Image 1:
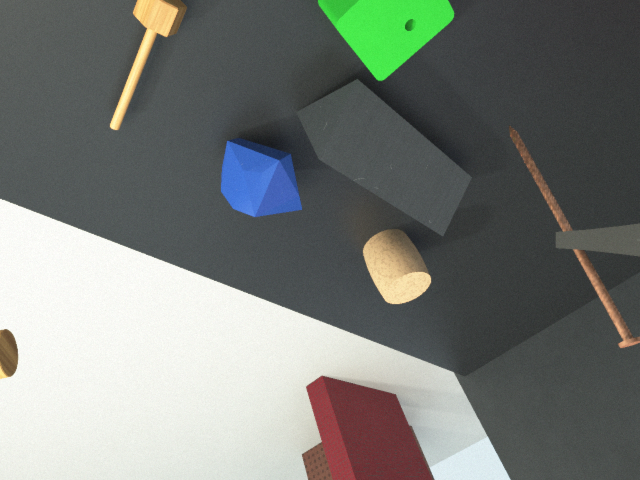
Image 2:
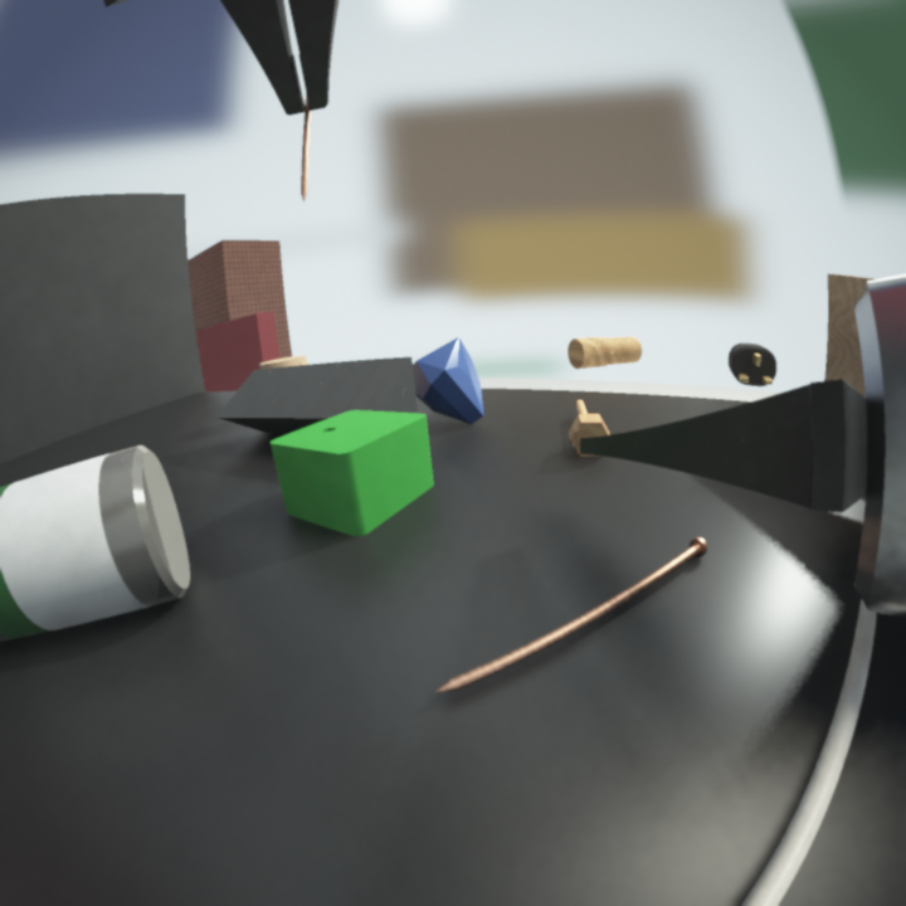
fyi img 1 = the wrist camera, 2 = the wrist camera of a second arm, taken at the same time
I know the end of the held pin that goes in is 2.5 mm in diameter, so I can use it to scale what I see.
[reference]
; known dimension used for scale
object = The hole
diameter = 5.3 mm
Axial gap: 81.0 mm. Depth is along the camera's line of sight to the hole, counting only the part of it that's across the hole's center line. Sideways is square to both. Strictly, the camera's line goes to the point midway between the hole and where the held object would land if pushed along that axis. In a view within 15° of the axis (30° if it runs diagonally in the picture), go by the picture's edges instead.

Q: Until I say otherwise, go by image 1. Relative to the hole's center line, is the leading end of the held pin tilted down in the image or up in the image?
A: up
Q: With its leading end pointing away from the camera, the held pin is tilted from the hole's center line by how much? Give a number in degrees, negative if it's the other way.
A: -6
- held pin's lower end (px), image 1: (509,125)
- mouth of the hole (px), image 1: (410,25)
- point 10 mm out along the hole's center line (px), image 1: (419,34)
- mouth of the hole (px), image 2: (329,429)
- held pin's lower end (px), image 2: (303,201)
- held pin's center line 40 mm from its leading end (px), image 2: (307,118)
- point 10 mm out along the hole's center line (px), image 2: (324,402)
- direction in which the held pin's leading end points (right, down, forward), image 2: [0.10, 0.99, 0.09]
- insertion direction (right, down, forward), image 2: [0.08, 0.94, 0.32]
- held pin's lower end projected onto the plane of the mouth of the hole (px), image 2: (330,429)
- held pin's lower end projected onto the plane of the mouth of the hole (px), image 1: (409,25)
